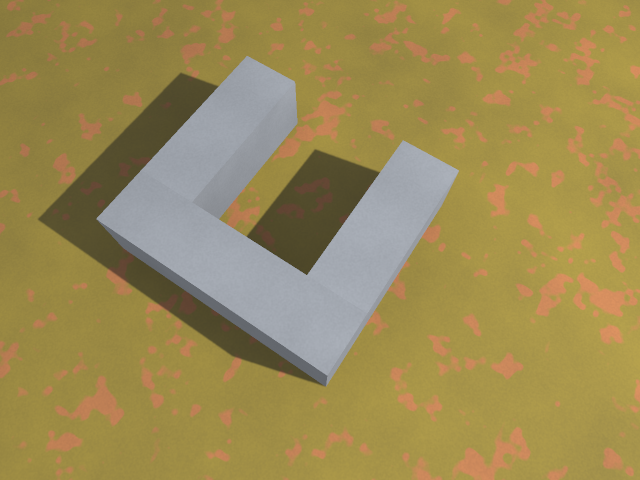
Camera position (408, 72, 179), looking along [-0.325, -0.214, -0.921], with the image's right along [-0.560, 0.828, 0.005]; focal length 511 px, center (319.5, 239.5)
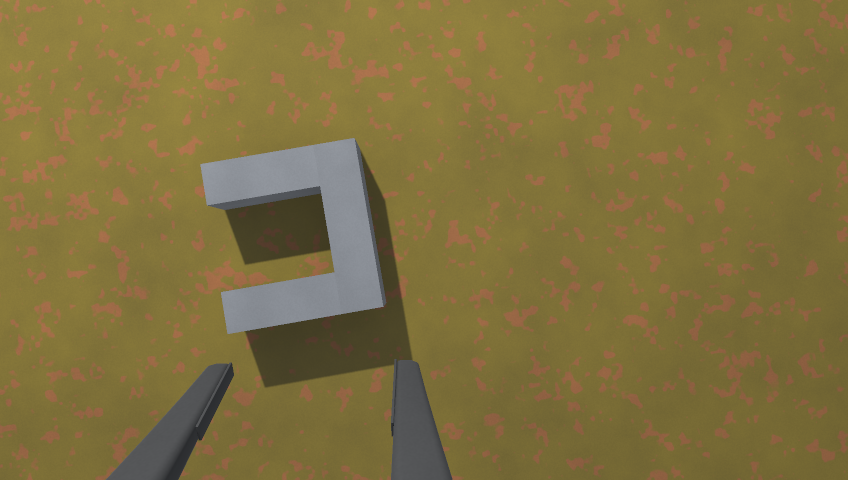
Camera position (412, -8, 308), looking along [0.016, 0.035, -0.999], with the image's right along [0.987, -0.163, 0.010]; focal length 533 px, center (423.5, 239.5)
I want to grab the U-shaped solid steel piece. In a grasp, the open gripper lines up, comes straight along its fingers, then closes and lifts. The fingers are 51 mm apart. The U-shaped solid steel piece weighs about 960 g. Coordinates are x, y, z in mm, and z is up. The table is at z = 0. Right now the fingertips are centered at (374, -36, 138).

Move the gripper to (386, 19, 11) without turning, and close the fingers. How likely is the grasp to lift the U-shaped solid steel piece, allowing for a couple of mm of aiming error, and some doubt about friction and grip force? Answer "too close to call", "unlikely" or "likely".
likely

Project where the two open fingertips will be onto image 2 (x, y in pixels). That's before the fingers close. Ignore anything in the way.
(319, 219) and (411, 218)

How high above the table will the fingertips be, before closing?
11 mm
